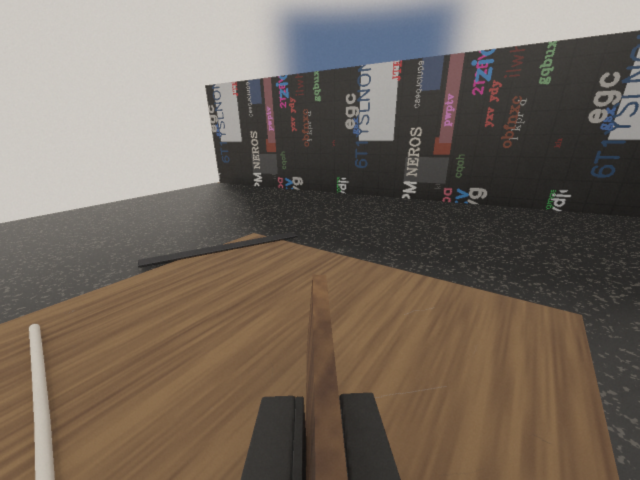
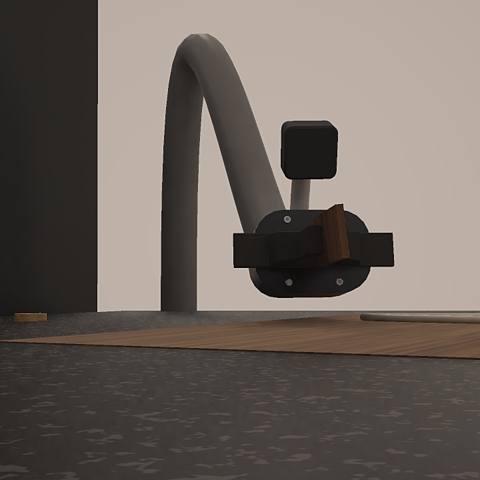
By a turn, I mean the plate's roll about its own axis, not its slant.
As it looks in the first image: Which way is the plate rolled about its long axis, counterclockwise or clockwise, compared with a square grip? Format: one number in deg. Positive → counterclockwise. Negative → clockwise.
-6
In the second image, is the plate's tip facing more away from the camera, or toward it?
toward
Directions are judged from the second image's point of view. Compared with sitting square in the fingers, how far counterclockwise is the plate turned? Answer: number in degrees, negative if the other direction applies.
6
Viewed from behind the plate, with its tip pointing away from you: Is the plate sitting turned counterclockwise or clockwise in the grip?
clockwise
